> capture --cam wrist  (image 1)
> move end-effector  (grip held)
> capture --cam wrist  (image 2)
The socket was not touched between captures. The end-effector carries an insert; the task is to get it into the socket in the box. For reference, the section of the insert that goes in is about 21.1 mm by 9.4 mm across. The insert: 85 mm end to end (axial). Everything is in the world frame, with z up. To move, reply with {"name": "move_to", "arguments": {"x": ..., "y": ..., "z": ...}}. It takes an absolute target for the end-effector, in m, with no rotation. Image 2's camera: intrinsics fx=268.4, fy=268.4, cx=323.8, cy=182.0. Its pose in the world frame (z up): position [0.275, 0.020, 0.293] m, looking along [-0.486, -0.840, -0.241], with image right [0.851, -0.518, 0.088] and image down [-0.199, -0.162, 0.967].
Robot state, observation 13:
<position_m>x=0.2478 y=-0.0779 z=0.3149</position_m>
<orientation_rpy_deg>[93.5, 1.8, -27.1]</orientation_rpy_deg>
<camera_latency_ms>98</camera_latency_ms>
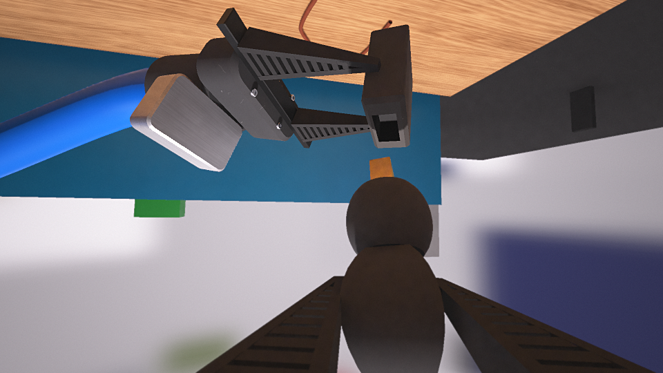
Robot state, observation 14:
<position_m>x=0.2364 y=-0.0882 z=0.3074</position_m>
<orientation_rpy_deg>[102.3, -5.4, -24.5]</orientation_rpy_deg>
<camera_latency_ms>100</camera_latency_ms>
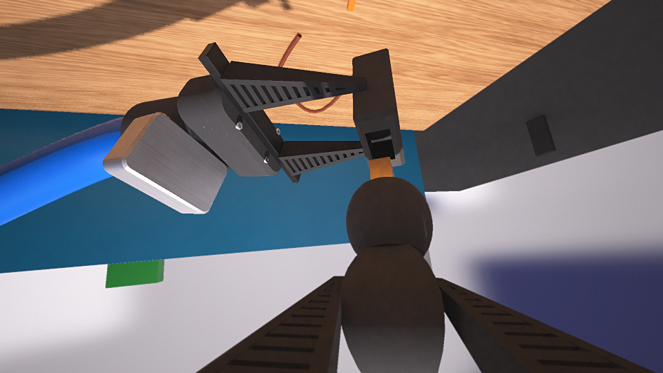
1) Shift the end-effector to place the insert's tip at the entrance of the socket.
{"name": "move_to", "arguments": {"x": 0.2354, "y": -0.0939, "z": 0.2930}}
